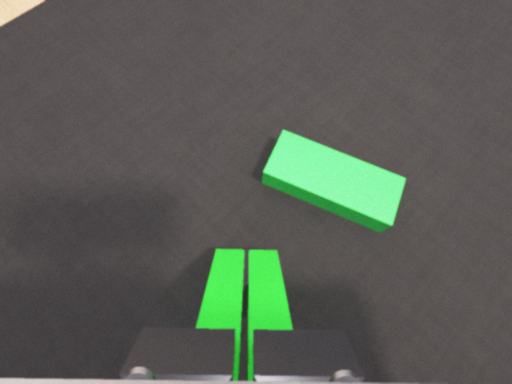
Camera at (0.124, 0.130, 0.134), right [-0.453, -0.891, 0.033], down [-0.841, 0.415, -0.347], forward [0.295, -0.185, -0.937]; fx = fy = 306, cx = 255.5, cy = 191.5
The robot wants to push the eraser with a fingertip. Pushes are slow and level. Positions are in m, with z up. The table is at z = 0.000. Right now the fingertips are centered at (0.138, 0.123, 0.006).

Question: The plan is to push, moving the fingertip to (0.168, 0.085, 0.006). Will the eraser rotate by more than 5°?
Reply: Yes
